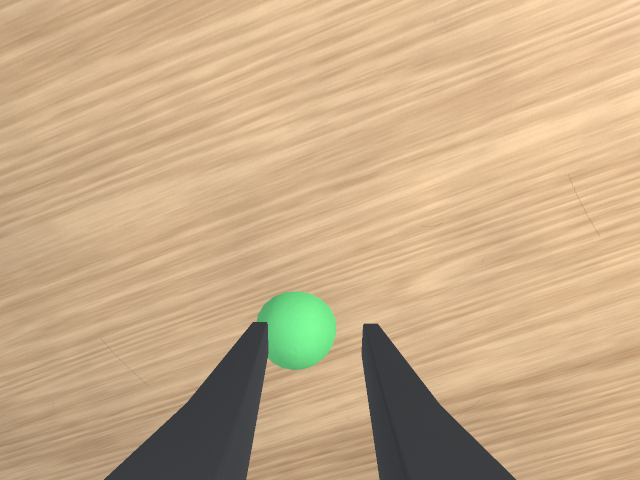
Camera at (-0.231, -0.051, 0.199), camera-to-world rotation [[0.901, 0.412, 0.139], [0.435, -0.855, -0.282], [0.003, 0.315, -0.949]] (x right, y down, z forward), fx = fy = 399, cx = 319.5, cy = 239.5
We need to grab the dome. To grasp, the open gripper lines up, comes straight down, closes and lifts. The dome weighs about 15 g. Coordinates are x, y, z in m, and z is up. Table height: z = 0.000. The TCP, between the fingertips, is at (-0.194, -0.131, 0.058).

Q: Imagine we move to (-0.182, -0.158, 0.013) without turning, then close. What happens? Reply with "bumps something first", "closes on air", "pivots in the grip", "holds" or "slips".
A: bumps something first

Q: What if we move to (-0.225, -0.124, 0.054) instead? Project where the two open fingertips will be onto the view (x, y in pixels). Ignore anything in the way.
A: (204, 289) and (299, 290)

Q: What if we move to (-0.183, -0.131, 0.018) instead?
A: (297, 302) and (373, 303)

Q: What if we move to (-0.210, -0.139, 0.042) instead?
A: (232, 317) and (318, 318)

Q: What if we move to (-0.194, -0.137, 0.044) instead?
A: (267, 331) and (353, 332)

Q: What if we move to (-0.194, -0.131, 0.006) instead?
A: (280, 283) and (351, 284)

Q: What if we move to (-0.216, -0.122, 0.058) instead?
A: (226, 297) and (324, 299)

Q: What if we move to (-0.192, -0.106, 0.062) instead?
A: (300, 292) and (400, 293)

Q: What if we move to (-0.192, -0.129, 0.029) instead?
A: (282, 301) and (362, 302)
